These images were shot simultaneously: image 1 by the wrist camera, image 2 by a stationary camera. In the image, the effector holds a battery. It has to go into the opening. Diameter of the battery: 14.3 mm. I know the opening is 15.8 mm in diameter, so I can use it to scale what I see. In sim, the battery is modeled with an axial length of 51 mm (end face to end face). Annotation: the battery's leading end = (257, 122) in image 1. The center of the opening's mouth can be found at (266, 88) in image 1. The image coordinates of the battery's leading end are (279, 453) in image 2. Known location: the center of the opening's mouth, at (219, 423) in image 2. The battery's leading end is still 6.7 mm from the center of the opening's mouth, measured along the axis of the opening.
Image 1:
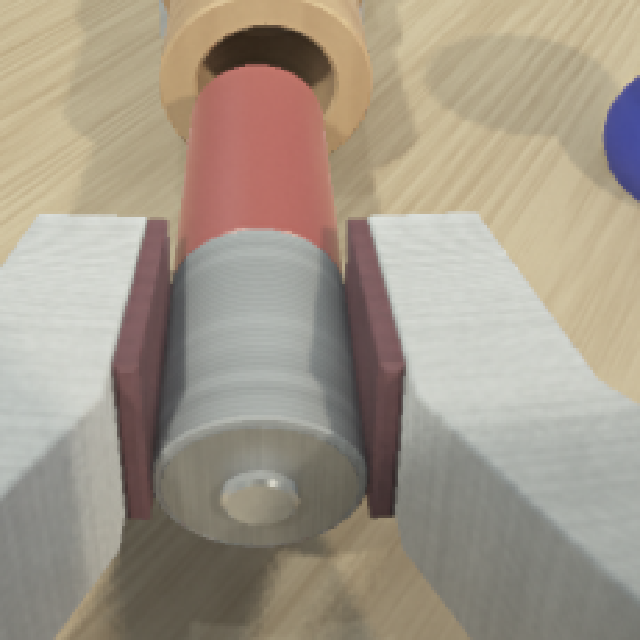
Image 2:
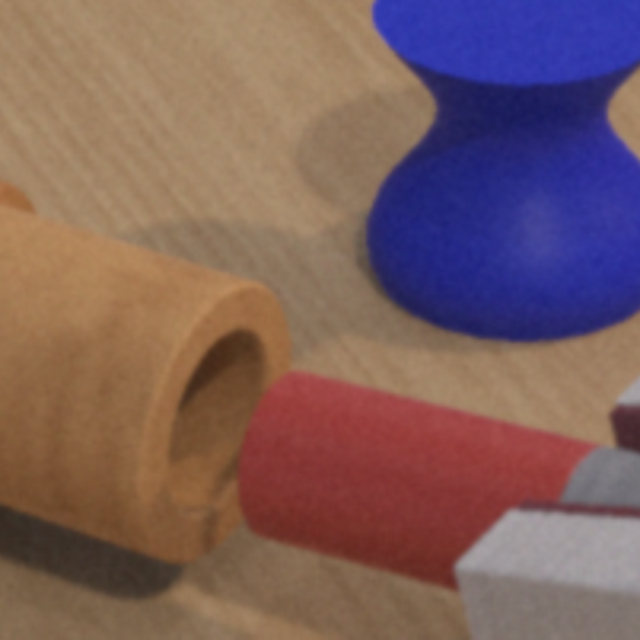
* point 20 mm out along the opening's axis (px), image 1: (269, 197)
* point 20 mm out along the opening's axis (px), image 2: (423, 490)
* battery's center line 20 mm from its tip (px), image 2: (486, 507)
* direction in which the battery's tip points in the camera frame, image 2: [-0.84, -0.12, 0.53]
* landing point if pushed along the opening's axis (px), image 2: (213, 431)
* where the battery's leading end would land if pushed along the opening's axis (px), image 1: (256, 90)
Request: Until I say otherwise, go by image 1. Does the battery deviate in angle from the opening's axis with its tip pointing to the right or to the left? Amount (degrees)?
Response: 0°
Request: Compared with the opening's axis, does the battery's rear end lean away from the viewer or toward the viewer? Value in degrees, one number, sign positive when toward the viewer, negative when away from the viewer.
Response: +4
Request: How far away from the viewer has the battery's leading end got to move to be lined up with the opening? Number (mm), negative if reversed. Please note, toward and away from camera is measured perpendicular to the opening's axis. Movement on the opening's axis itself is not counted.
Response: -0.1
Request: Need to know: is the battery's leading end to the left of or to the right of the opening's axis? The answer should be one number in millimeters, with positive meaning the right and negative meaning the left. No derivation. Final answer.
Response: -1.1
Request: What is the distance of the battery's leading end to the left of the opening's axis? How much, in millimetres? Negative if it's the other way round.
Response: +1.1
